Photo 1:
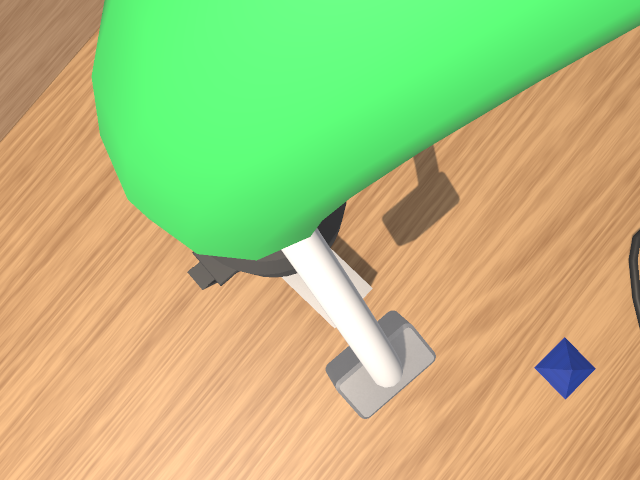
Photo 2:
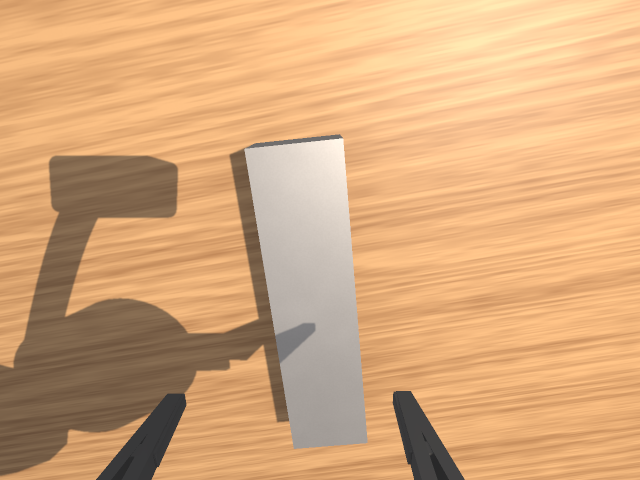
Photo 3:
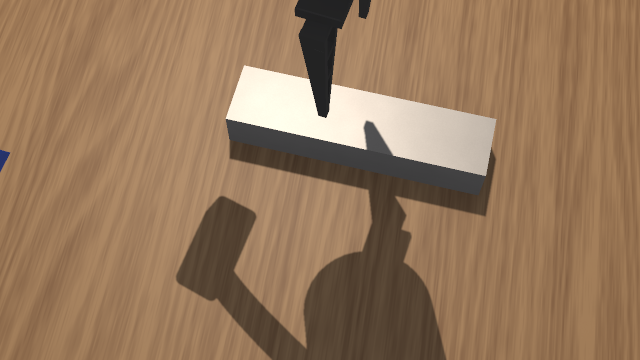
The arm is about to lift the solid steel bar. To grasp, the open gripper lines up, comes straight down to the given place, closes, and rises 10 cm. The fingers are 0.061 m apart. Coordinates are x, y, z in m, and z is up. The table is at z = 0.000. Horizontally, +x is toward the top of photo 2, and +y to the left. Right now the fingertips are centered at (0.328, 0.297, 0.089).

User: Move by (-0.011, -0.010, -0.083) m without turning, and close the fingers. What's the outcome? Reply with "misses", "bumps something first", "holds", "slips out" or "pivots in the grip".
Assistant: holds
